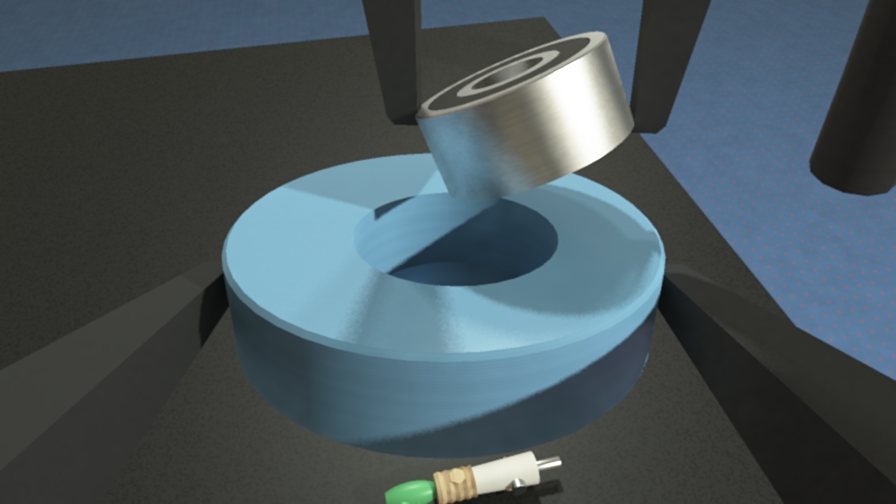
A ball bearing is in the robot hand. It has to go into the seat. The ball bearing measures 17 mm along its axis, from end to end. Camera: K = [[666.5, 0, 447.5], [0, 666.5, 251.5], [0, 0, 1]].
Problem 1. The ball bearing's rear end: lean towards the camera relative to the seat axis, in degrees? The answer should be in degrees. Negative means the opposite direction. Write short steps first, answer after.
If it were straight, the ball bearing would be seen about 70° from end-on
It's seen about 74° from end-on
Its rear end leans 74 - 70 = 4° further from the camera, so its leading end points nearer to the camera
So: -4
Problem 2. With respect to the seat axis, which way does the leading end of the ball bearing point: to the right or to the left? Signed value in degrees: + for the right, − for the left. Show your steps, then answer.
Leading end at (537, 154)
10 mm back along its center line: (519, 106)
If it were straight, that would be at (541, 103)
The difference has a component of 21.7 px to the left
At about 5.36 px/mm, that's 21.7 / 5.36 = 4.0 mm
Its rear end leans asin(4.0 / 10) = 24° that way, so its leading end points to the right
So: 24
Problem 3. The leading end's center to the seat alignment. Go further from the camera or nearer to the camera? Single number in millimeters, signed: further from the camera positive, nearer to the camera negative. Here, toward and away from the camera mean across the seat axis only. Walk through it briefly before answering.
Leading end at (537, 154), seat at (455, 233)
Gap along the axis ≈ 10.7 mm
Pushed straight in, it lands at (534, 205)
Its miss has a component of 31.0 px further from the camera
Scale that way ≈ 2.23 px/mm
Offset = 31.0 / 2.23 = 13.9 mm
So: -13.9
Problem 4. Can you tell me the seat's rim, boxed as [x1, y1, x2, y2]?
[351, 192, 558, 285]
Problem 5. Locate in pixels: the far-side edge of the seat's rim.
(461, 192)
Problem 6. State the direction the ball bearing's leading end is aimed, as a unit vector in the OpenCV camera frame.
[0.39, 0.85, 0.34]
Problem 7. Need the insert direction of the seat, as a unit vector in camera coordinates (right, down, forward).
[-0.01, 0.88, 0.48]
